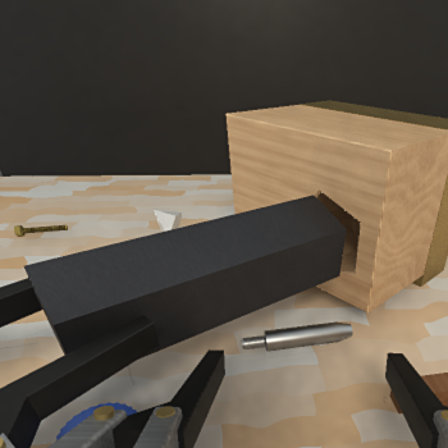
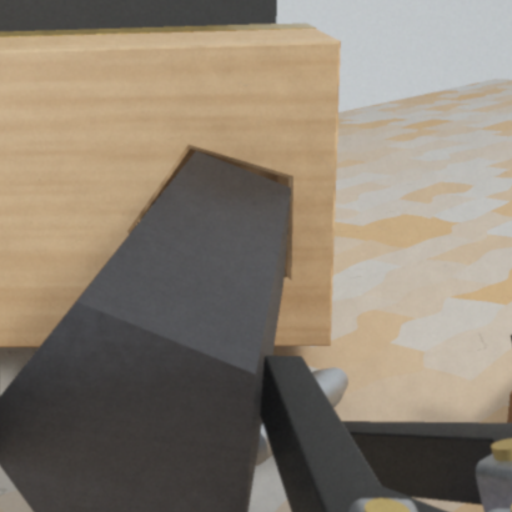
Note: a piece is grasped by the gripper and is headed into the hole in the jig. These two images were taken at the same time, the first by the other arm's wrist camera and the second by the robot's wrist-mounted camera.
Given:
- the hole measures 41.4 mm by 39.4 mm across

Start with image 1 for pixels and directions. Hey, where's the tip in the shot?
x=319, y=239
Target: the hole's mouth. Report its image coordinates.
x=327, y=237
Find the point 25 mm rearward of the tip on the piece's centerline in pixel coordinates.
x=277, y=252
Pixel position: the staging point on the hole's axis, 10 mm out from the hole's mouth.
x=314, y=243
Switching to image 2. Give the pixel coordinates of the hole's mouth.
x=217, y=230
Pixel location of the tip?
x=218, y=232
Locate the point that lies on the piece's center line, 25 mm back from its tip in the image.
x=206, y=259
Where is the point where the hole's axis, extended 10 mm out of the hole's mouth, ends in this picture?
x=218, y=240
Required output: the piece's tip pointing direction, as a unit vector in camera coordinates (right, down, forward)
[0.19, -0.30, 0.94]
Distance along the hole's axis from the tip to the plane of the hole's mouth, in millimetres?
7 mm
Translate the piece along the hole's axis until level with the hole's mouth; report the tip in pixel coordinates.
x=218, y=225
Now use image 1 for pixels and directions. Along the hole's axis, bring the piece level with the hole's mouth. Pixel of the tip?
x=327, y=235
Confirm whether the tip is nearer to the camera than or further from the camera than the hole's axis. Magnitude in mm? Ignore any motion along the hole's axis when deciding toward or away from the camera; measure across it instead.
Nearer, 1 mm
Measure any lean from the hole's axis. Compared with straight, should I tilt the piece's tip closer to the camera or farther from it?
Farther from the camera.
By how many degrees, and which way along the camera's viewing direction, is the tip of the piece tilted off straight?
5° toward the camera
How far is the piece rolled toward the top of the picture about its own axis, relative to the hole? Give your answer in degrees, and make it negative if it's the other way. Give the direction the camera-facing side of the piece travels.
-3
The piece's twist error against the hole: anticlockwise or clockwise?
The twist error is clockwise.
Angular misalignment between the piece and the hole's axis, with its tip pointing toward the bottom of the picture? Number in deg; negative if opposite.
4
